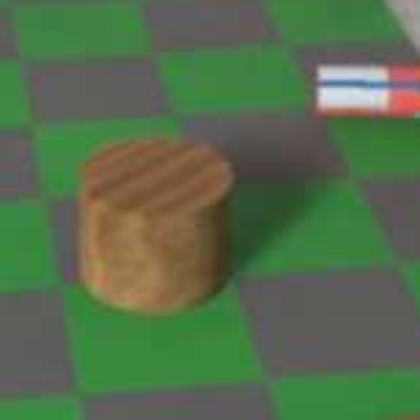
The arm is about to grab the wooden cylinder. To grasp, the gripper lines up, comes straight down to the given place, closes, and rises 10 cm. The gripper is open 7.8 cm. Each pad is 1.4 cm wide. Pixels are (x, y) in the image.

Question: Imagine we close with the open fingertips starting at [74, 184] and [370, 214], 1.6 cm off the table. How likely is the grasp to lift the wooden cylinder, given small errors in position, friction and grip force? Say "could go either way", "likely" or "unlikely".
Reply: could go either way
